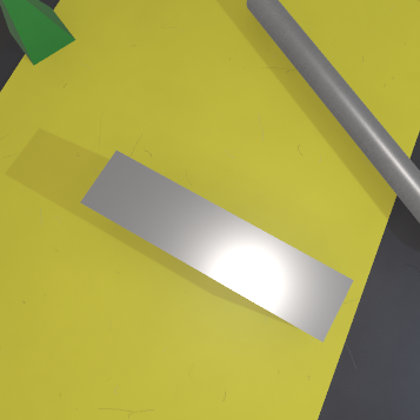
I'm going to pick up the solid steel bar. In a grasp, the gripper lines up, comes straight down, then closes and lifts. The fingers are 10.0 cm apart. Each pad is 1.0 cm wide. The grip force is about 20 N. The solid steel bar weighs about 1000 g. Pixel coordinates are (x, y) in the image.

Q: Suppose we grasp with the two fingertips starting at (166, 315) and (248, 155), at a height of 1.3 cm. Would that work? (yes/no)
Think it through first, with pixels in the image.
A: Way in: clear.
The fingers overlap it by 1.6 cm from their tips.
Width at the pads: 3.3 cm
Once gripped, the pads press on it head-on.
Weight: about 1000 g
Center of mass: (216, 244), 0.8 cm horizontally from the middle of where it's gripped
The pads can hold that.
Answer: yes
